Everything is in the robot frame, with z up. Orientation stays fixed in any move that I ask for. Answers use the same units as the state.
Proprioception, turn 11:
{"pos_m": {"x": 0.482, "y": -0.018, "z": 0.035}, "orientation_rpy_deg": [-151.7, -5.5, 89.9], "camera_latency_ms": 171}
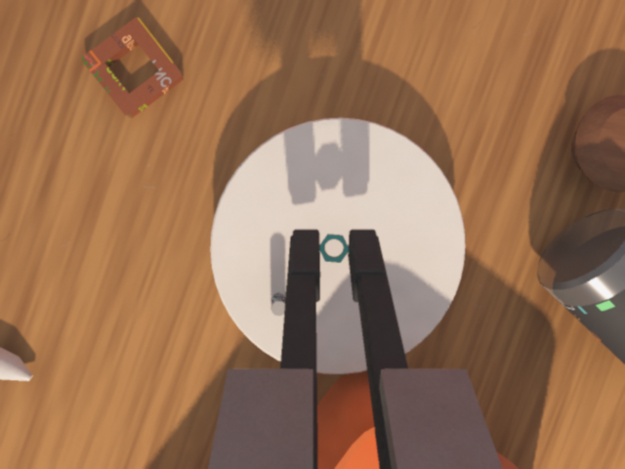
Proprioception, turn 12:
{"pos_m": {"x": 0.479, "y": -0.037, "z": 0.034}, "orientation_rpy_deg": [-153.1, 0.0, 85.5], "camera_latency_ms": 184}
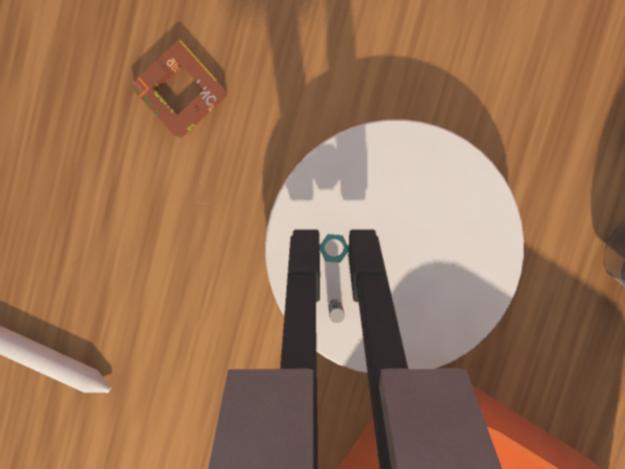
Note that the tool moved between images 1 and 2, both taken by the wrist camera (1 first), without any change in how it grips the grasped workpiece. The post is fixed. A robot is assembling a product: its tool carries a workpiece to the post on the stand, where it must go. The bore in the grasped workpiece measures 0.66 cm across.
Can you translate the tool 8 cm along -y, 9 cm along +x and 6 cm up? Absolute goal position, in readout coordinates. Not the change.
{"x": 0.569, "y": -0.117, "z": 0.094}
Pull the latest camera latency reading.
184 ms
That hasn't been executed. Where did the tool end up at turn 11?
{"x": 0.482, "y": -0.018, "z": 0.035}
